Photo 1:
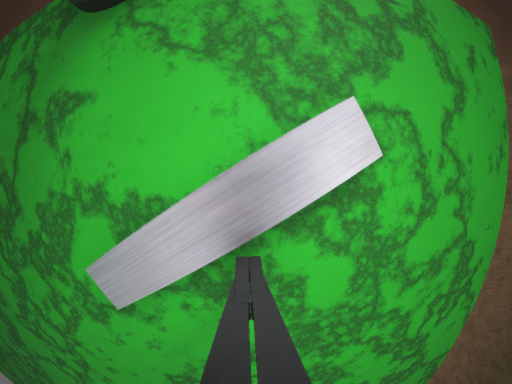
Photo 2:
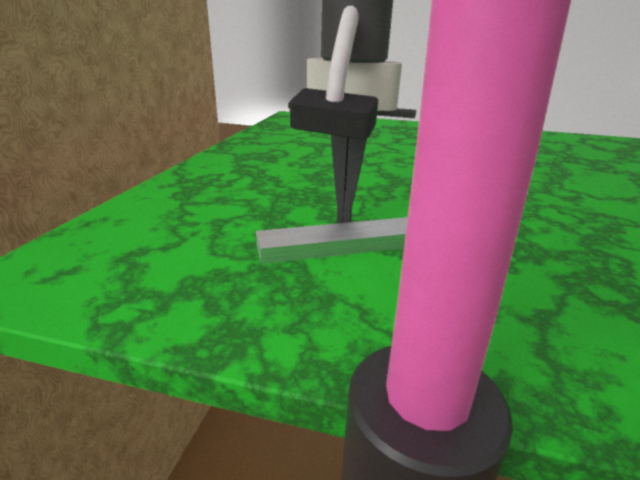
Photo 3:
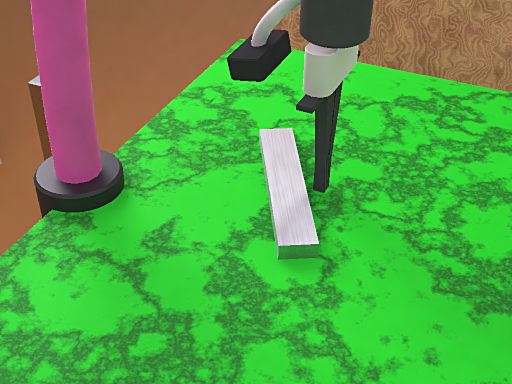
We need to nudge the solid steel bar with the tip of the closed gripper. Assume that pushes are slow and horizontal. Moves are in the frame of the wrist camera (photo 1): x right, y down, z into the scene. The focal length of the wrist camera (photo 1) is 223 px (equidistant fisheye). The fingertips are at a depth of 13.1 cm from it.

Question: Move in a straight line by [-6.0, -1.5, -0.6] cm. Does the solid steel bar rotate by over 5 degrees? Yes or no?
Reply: Yes
